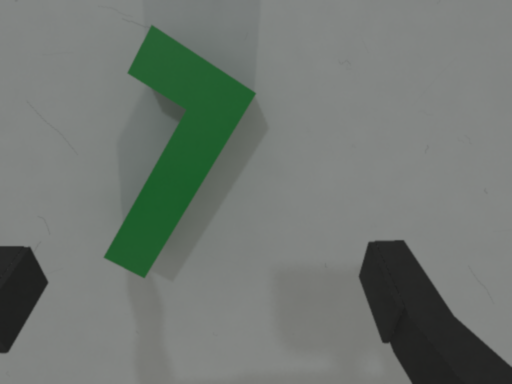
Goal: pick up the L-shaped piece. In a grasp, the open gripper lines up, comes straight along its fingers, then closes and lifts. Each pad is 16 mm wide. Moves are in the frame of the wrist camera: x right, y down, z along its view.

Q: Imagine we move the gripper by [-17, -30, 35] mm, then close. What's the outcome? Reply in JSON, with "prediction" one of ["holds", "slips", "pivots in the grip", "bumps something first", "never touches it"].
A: {"prediction": "holds"}

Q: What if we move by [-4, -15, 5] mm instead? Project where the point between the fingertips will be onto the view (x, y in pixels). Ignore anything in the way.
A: [195, 213]

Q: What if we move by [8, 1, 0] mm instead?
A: [229, 265]
